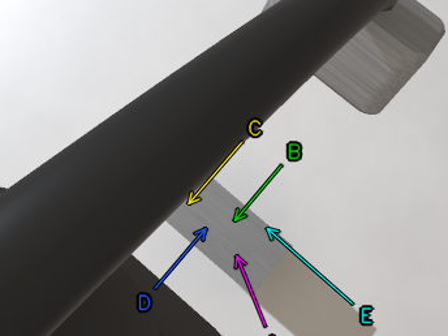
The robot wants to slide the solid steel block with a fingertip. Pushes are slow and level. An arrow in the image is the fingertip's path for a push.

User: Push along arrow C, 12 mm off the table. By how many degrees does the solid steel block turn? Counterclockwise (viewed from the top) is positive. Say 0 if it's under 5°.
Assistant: 31
